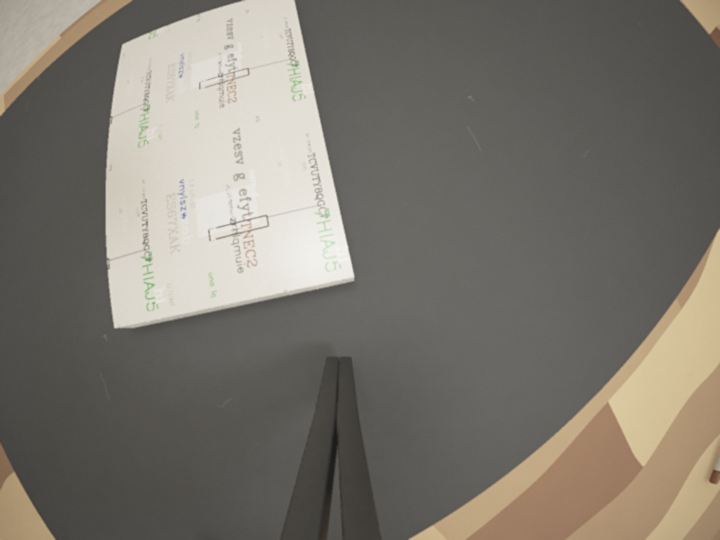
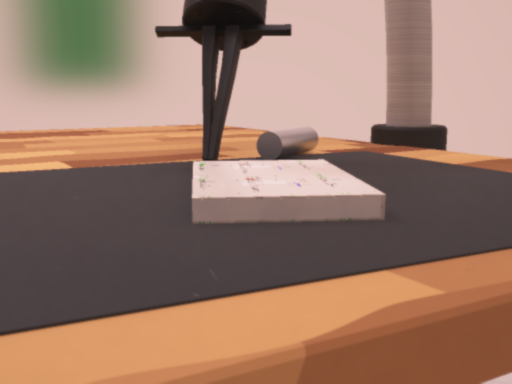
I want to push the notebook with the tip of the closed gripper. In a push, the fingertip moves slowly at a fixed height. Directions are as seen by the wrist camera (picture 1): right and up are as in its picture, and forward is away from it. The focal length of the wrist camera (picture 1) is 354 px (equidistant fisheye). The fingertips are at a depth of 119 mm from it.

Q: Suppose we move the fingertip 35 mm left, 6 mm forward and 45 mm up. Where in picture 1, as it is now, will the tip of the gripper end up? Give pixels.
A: (244, 246)

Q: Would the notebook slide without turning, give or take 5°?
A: Yes
